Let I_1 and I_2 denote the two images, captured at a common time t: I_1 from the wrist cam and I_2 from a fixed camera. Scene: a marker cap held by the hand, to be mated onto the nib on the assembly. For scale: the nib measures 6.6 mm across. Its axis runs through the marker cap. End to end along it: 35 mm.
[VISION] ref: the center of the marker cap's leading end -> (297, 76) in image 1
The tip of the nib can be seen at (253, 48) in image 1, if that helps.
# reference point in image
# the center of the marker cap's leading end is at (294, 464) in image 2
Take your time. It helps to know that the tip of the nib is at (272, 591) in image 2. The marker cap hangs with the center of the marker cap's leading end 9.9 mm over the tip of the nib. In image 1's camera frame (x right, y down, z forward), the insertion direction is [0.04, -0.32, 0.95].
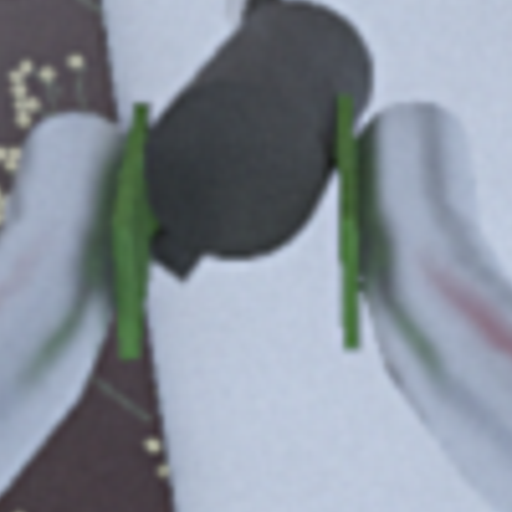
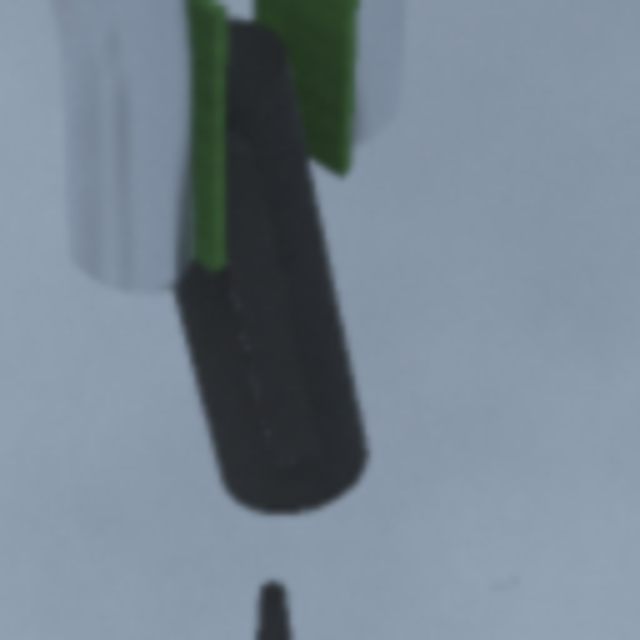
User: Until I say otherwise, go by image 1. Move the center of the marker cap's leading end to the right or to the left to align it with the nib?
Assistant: left

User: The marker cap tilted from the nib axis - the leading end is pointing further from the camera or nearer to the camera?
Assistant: further

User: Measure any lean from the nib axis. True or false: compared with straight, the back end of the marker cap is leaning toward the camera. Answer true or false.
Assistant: true

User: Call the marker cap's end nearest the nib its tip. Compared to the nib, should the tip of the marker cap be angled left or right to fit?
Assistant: Left.

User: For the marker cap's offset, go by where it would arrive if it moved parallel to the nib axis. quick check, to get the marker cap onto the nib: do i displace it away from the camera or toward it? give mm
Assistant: away from the camera, 2 mm

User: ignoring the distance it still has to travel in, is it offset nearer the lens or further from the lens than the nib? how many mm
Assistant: nearer the lens, 2 mm
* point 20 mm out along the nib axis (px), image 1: (228, 143)
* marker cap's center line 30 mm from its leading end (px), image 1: (244, 154)
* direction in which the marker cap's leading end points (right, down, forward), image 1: [0.08, -0.15, 0.99]
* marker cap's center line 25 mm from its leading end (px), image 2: (232, 194)
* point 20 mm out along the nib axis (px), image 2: (267, 410)
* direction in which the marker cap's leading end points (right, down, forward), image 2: [0.19, 0.73, 0.65]
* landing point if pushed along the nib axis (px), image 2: (296, 551)
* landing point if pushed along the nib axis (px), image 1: (306, 31)
